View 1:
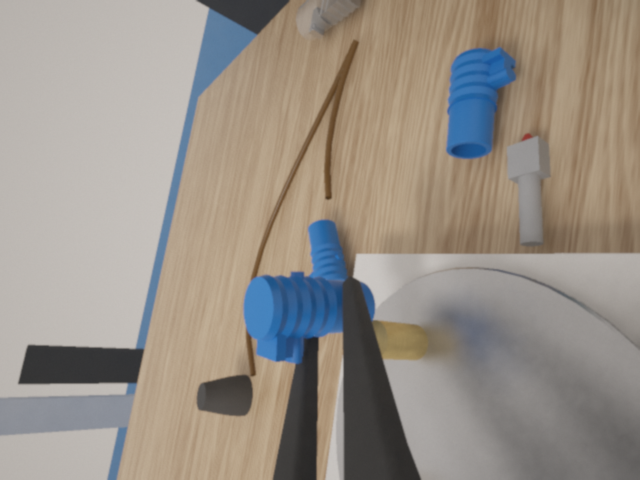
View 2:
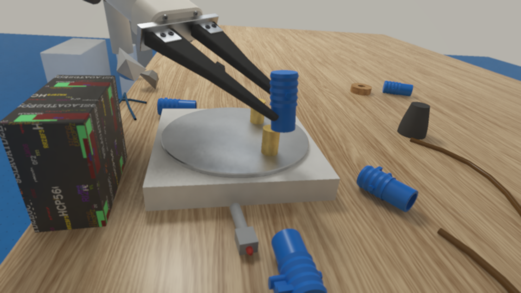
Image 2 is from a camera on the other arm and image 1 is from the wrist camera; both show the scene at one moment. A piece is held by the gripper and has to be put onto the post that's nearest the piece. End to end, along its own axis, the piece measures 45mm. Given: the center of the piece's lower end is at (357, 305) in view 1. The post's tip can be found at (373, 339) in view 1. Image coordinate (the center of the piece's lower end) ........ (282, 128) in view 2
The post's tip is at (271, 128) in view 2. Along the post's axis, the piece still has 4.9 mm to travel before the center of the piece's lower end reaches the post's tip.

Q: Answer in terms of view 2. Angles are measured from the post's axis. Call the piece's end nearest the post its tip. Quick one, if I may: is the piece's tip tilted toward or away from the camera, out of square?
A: Toward
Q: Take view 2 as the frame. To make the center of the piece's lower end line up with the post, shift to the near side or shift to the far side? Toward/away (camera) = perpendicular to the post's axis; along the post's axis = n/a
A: Far side
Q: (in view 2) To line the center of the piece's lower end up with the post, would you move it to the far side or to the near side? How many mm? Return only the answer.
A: 10 mm to the far side
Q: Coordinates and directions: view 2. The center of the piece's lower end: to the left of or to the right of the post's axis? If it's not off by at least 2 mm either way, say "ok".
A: Right
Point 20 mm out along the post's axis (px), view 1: (333, 336)
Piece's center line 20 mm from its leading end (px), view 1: (318, 306)
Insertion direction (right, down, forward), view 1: [0.81, 0.19, 0.55]
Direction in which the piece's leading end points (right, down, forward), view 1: [0.79, 0.08, 0.61]
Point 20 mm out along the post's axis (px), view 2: (273, 105)
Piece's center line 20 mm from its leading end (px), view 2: (283, 104)
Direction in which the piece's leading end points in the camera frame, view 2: [0.00, 0.92, 0.38]
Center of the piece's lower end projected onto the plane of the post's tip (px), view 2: (282, 134)
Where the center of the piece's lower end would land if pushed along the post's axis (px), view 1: (367, 307)
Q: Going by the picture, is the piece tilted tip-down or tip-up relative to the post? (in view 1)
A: tip-up
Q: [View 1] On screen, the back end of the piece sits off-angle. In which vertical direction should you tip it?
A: Up
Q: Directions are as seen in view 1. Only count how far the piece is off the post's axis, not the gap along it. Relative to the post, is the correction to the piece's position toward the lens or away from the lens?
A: Toward the lens
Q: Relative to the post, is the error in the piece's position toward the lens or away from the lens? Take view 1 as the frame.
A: Away from the lens
